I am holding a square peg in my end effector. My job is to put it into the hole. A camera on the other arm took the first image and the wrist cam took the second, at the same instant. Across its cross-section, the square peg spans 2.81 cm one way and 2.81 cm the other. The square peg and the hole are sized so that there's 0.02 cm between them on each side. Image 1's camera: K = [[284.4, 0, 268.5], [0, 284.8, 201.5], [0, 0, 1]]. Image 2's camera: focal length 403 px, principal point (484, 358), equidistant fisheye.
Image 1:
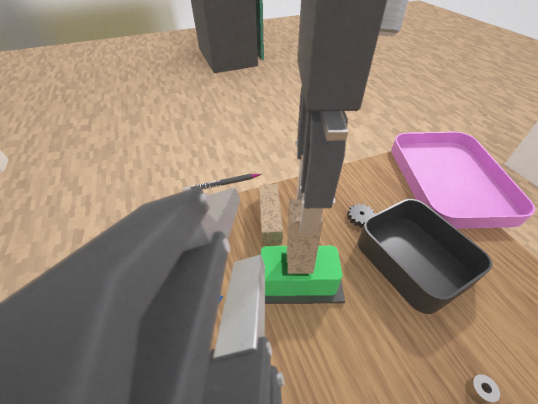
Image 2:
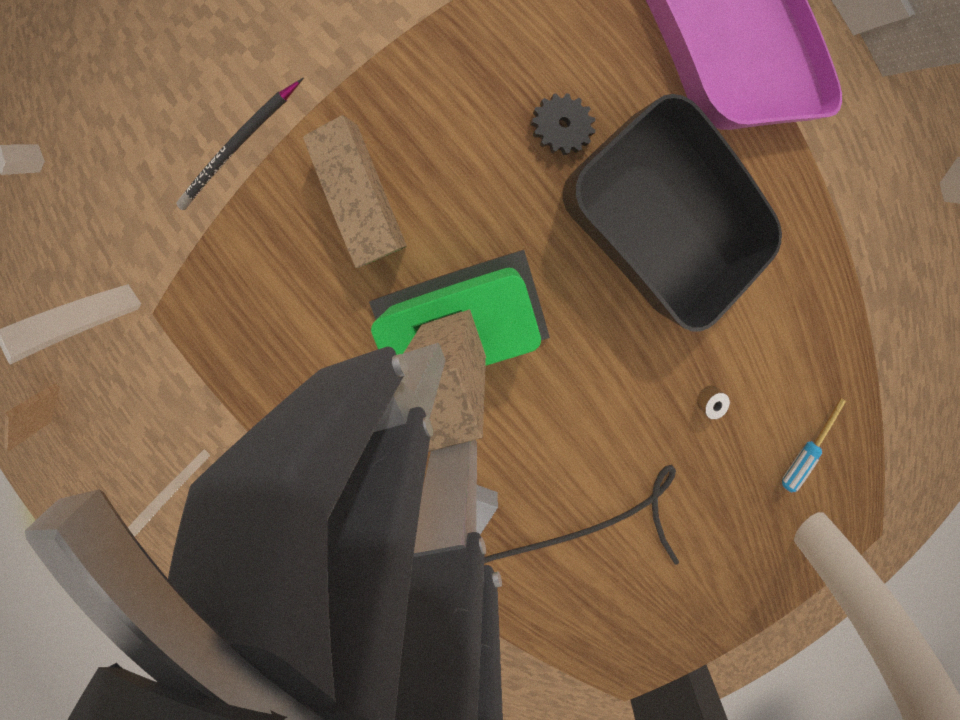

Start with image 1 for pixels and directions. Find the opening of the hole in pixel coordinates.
(294, 263)
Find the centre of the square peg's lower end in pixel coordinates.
(299, 262)
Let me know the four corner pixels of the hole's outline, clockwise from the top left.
(281, 253), (305, 253), (308, 275), (282, 275)
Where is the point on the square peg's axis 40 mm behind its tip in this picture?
(301, 242)
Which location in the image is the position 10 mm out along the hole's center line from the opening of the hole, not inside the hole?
(294, 259)
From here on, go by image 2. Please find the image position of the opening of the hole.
(444, 343)
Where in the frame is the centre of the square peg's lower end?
(454, 340)
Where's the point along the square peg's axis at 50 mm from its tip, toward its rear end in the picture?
(444, 372)
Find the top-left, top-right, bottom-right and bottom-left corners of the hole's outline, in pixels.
(412, 327), (460, 311), (476, 358), (429, 372)
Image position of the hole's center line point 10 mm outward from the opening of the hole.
(442, 348)
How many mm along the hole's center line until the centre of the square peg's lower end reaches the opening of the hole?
1.6 mm
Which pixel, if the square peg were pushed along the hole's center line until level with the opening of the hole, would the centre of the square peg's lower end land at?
(454, 339)
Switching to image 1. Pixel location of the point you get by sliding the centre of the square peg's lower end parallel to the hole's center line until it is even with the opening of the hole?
(299, 263)
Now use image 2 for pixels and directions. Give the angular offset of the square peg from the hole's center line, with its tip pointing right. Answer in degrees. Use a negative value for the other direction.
1
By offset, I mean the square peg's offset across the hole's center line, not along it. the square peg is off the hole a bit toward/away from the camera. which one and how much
toward, 3.8 mm
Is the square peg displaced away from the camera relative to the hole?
No
